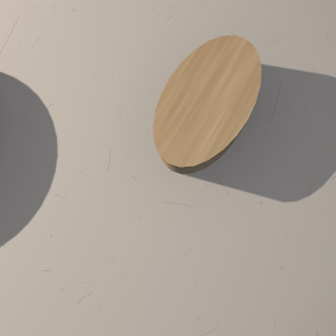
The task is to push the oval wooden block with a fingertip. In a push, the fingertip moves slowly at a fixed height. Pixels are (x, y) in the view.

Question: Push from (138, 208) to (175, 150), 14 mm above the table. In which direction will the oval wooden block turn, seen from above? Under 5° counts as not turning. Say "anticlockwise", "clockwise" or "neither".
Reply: neither
